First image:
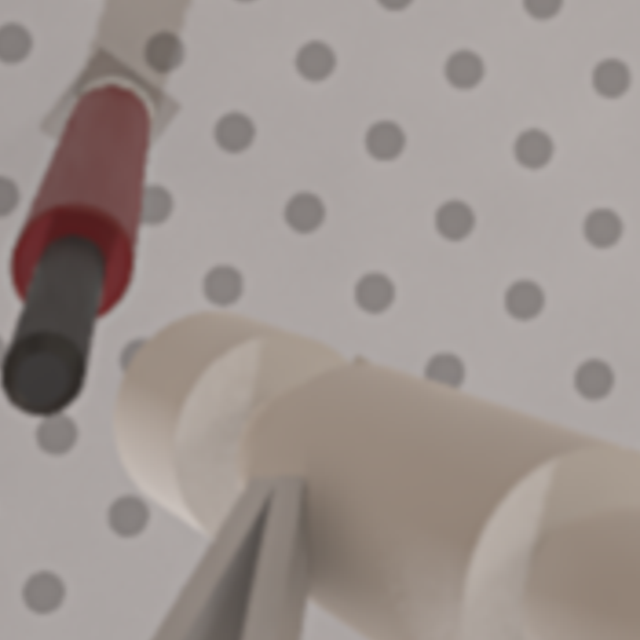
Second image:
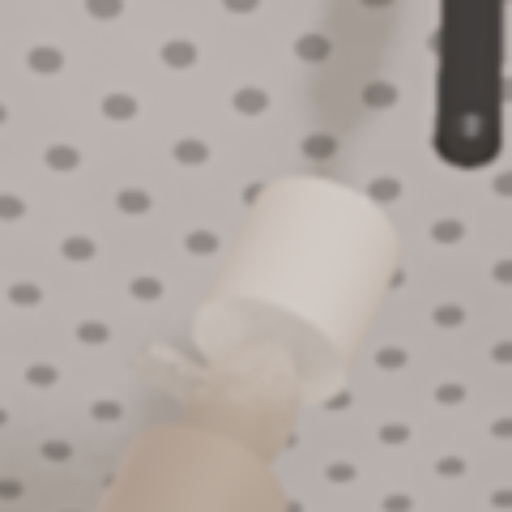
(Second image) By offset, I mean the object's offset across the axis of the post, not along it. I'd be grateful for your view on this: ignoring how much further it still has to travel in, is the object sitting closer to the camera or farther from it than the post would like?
farther
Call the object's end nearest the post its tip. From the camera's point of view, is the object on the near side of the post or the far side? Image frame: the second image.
The far side.
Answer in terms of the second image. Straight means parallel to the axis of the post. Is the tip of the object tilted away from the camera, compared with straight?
No
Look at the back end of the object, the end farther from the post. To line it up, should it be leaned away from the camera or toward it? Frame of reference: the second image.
Toward it
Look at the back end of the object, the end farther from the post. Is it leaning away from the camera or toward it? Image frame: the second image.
Away
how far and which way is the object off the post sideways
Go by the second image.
12.1 mm left
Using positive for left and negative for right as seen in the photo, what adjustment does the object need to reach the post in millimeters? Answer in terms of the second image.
-12.1 mm
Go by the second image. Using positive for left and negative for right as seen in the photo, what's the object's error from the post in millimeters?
+12.1 mm
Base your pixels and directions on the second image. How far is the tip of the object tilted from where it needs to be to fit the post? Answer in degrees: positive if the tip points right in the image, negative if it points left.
+16°
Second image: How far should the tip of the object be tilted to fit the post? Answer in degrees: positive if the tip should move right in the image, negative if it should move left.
-16°
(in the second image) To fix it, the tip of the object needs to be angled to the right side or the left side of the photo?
It needs to be angled to the left side.
